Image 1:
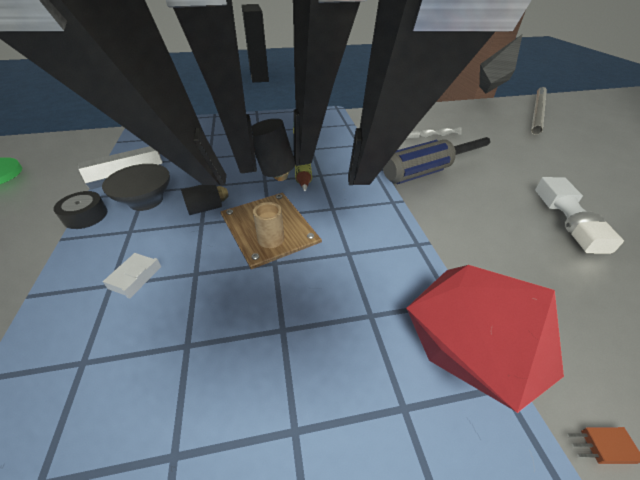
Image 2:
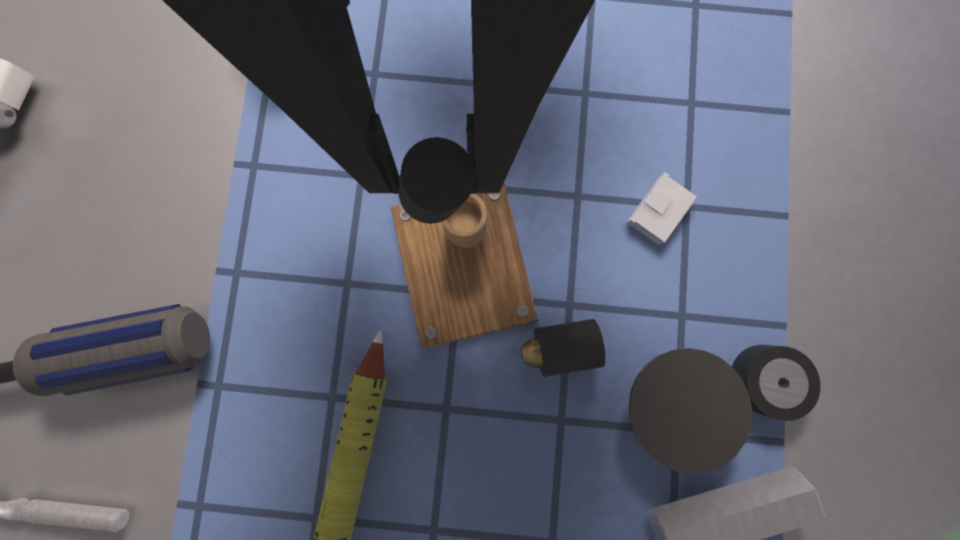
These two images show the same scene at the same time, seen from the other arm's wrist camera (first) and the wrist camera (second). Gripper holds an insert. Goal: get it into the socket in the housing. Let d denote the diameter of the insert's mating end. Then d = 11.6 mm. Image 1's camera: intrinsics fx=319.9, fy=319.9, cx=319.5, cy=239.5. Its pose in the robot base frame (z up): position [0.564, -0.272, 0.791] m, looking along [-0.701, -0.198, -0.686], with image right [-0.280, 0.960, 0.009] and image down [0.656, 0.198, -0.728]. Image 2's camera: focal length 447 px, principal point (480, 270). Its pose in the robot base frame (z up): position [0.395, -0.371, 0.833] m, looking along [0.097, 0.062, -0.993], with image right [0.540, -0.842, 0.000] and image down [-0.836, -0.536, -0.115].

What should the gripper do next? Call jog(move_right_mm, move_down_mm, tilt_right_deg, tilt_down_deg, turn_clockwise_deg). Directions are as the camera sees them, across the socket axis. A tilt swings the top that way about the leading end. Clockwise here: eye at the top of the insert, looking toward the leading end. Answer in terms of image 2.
jog(10.7, 0.4, -12, -5, 0)
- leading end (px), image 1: (282, 177)
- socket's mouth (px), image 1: (267, 210)
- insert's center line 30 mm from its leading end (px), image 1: (265, 127)
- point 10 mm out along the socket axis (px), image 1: (265, 196)
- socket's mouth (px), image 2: (463, 213)
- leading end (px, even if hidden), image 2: (427, 196)
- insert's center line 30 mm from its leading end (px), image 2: (438, 174)
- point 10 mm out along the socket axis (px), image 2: (462, 207)
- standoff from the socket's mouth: 21.1 mm
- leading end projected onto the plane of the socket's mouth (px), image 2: (434, 212)
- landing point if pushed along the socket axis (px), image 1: (284, 207)
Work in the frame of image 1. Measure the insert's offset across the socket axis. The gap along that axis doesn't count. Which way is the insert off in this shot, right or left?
It's off to the right.
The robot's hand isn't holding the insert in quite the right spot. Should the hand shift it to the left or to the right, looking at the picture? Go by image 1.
It should shift it to the left.
